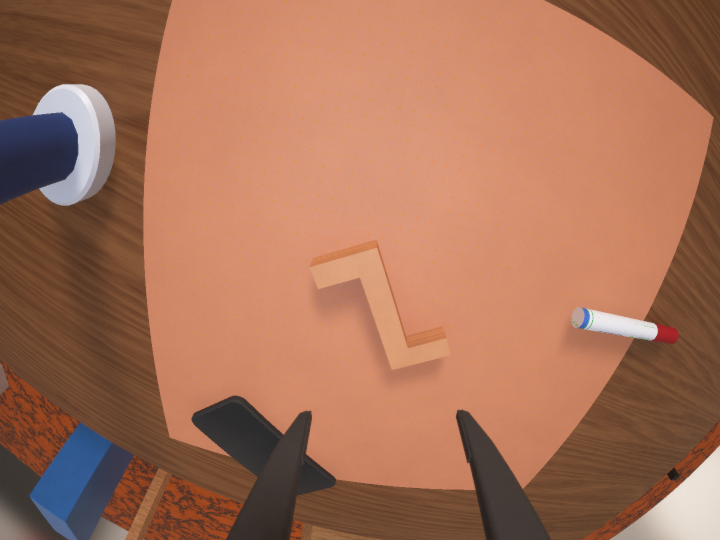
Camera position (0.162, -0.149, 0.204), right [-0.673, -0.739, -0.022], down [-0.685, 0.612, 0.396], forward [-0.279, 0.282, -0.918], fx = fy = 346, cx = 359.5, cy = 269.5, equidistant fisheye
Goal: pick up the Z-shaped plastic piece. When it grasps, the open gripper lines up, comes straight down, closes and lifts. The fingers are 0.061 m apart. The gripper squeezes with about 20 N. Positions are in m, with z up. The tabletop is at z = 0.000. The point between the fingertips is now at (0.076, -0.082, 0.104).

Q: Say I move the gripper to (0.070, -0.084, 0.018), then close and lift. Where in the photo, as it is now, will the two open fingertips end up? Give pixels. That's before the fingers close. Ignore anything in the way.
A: (338, 316) and (435, 316)

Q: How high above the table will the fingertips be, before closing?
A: 0.018 m

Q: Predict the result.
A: The fingers miss it, and close on air.

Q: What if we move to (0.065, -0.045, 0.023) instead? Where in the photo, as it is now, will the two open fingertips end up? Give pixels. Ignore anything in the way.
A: (301, 356) and (393, 358)

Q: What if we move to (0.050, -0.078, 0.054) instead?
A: (351, 377) and (457, 375)

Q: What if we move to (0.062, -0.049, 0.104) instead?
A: (287, 455) and (414, 458)

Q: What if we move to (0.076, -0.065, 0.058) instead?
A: (301, 365) and (413, 367)
